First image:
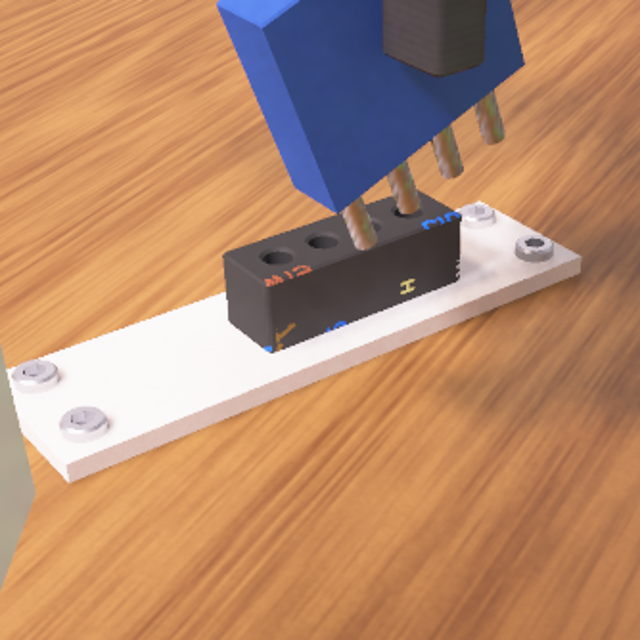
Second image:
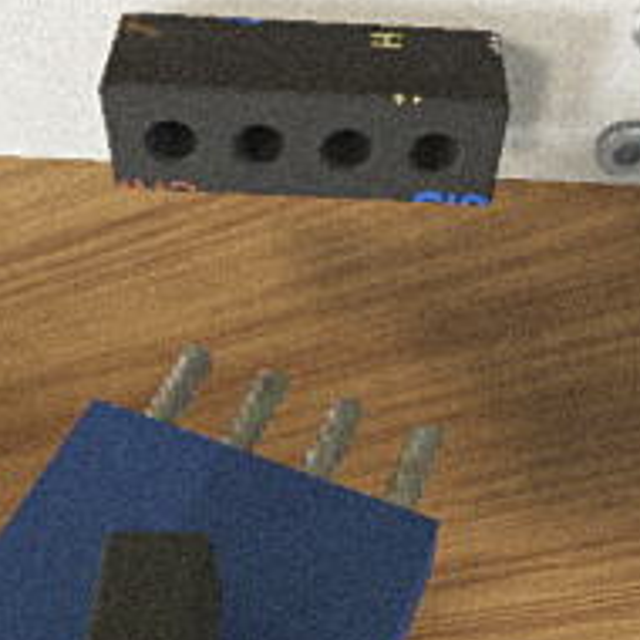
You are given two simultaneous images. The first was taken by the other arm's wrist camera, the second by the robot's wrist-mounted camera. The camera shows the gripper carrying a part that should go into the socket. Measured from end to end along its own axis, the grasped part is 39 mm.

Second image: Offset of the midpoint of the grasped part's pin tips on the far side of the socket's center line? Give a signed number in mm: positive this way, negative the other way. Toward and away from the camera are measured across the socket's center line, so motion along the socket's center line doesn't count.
18
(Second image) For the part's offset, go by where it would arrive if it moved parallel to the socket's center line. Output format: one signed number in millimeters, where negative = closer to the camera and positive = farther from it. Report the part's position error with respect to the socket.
18
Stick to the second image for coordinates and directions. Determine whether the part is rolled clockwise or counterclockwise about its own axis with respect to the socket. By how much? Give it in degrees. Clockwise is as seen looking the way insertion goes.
1° counterclockwise
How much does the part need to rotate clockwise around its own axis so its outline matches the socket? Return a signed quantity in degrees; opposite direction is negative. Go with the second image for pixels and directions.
1
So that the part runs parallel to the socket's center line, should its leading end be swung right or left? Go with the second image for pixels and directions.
left
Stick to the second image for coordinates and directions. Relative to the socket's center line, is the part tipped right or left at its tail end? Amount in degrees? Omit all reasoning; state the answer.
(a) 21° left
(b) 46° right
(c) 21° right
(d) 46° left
a
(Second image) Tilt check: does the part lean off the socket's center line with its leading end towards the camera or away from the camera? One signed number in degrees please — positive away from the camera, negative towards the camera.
-3
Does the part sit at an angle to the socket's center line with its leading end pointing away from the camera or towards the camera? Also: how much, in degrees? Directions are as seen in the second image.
3° towards
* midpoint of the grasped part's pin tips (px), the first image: [431, 188]
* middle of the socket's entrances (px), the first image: [345, 232]
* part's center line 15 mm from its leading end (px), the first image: [402, 99]
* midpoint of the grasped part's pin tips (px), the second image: [311, 393]
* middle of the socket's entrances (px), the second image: [304, 149]
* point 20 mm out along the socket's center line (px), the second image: [292, 312]
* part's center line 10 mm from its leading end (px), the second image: [267, 476]
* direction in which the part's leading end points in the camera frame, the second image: [0.37, -0.72, 0.59]
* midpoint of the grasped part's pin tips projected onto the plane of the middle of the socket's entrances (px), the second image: [317, 289]
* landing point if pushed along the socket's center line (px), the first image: [429, 277]
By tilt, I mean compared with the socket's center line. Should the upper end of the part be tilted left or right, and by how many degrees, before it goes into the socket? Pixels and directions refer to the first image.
Right, 15 degrees
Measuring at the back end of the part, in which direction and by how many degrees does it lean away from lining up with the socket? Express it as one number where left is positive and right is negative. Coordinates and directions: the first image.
+15°
